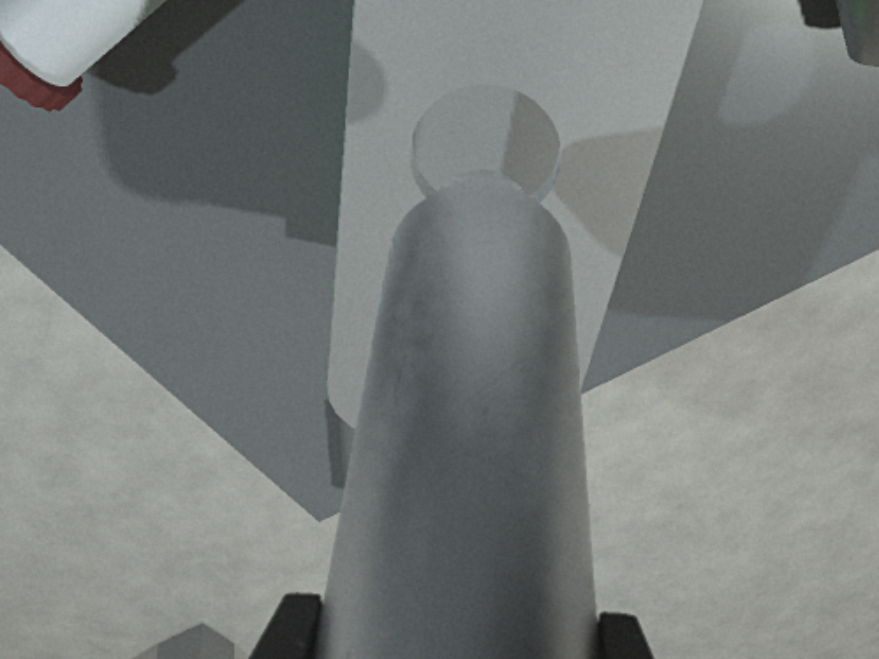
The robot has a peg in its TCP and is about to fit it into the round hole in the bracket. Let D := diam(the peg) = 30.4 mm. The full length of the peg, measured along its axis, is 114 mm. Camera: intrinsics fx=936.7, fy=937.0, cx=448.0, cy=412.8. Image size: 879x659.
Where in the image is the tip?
[482, 209]

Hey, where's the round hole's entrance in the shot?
[485, 158]

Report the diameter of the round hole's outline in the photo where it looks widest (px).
152 px

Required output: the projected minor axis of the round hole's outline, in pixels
139 px

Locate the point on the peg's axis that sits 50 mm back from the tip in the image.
[472, 393]

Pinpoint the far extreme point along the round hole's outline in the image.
[481, 224]

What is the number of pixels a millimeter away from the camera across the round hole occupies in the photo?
4.5

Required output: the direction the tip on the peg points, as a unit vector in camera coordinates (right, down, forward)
[0.06, -0.68, 0.73]

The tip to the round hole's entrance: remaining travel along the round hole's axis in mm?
28 mm

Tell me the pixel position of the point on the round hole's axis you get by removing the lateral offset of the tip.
[480, 230]

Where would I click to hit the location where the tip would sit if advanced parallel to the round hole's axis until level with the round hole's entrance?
[486, 138]

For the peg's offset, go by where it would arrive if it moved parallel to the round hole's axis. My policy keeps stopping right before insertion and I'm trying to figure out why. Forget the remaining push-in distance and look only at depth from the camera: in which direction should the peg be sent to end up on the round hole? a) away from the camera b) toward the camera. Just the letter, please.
a

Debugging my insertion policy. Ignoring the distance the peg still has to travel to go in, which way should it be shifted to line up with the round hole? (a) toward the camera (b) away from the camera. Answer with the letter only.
b

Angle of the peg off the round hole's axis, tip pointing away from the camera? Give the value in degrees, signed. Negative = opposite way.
0

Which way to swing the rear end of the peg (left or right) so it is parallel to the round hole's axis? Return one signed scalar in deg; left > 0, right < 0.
0
